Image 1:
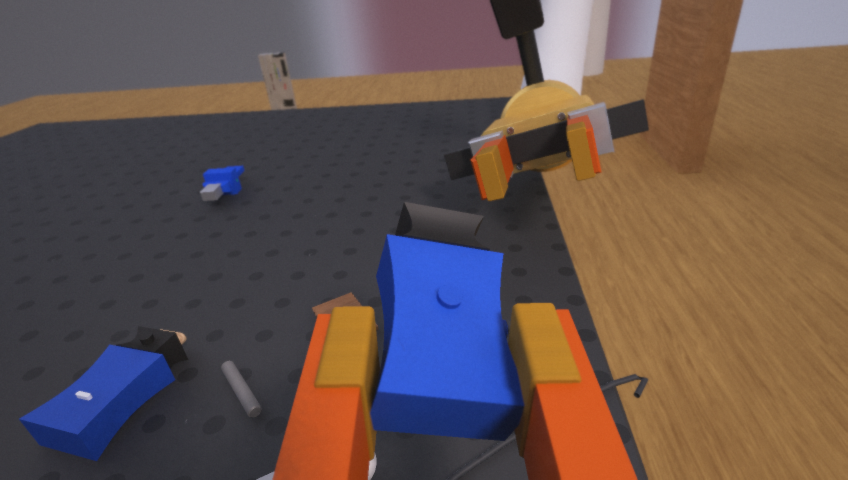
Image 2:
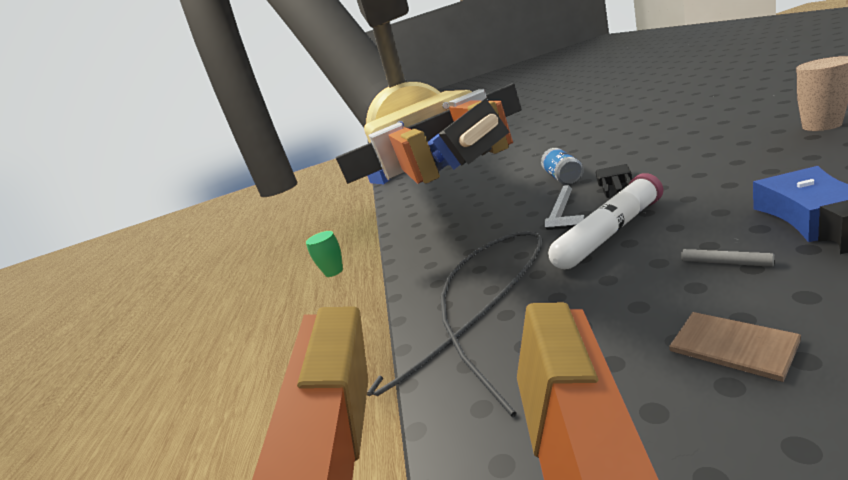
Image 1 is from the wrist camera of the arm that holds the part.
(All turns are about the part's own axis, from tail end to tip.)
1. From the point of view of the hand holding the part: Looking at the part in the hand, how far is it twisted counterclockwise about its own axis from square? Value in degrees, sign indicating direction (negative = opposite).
-15

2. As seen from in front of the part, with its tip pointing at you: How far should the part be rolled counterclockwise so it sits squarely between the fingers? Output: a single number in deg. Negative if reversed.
-15

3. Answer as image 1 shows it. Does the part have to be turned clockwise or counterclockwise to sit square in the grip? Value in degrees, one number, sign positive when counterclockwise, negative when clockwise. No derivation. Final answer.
15

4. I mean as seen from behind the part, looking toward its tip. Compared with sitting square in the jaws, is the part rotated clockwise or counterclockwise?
Clockwise

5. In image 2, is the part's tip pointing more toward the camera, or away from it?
Toward
